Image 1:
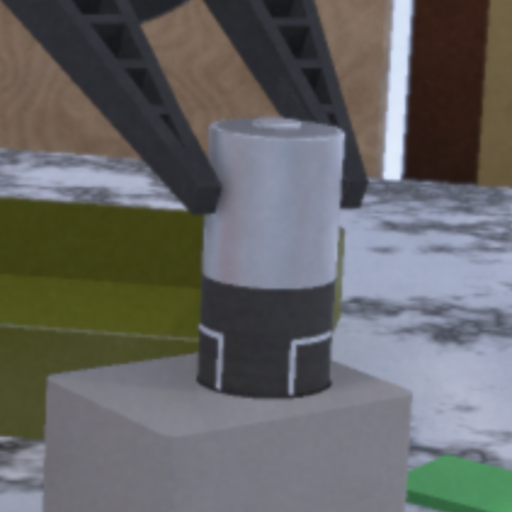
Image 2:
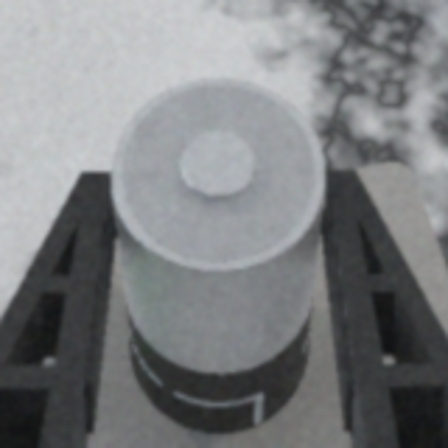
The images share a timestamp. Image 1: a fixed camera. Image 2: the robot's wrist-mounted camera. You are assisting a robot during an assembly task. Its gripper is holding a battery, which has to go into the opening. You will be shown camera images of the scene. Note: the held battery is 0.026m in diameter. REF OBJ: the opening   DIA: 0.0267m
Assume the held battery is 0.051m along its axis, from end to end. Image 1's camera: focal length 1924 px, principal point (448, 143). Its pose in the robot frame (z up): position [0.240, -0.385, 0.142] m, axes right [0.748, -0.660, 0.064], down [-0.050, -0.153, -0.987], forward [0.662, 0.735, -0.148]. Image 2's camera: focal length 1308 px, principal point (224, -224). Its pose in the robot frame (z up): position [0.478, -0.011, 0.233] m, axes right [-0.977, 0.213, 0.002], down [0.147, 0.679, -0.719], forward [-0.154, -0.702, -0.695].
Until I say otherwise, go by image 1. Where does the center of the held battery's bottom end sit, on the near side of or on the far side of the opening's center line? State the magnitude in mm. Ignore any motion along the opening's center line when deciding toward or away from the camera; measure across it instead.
0 mm

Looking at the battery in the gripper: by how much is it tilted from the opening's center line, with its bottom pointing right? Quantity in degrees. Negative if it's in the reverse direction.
-0.2
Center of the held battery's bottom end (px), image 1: (263, 378)
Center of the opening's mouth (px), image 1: (264, 380)
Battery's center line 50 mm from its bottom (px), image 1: (277, 127)
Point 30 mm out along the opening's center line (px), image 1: (271, 230)
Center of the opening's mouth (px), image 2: (219, 339)
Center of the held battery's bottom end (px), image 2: (219, 341)
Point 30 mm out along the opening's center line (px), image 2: (219, 244)
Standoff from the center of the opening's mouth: 0 mm
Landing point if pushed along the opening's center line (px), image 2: (219, 341)
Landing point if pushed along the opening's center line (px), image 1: (263, 379)

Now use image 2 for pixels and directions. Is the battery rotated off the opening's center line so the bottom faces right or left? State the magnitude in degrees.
Right, 0.2°
